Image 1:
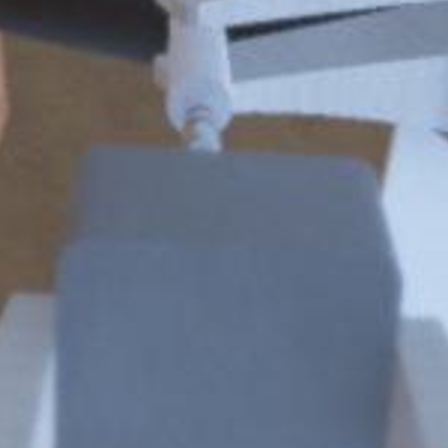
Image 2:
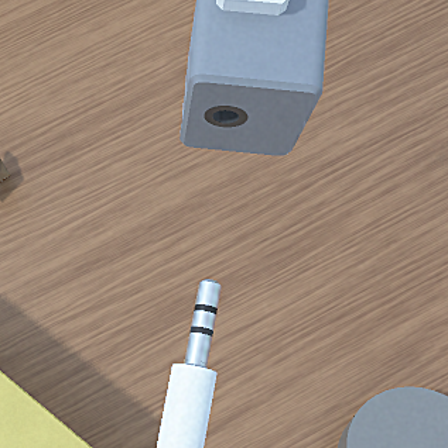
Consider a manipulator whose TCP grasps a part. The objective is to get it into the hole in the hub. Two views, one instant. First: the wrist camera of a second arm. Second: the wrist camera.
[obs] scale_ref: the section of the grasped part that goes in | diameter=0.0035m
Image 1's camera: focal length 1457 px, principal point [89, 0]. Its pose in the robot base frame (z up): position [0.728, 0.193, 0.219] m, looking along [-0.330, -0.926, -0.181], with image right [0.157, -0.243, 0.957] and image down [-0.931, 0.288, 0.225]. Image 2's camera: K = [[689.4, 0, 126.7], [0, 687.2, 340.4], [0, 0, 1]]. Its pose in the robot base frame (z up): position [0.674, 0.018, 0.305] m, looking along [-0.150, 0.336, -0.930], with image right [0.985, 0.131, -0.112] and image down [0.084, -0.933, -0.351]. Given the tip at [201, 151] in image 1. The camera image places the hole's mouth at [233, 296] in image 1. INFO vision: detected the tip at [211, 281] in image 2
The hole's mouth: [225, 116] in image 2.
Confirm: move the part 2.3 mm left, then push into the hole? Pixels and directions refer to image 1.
Not yet. That move goes the wrong way. Swing the part's tail end 5° to the near side, pivoting on its tip. Shift the part 2.3 mm right. Then slide it straight in.
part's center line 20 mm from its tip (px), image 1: [199, 89]
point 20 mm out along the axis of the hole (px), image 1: [227, 184]
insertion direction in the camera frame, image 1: [-0.06, 0.32, -0.94]
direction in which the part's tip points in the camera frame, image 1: [-0.06, 0.24, -0.97]
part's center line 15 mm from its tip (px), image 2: [193, 375]
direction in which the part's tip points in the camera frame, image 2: [0.20, -0.97, 0.16]
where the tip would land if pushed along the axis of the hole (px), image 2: [225, 123]
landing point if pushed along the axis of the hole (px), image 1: [204, 291]
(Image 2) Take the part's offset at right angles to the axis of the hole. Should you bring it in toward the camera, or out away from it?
In toward the camera
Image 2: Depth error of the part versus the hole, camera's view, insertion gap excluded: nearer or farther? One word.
farther
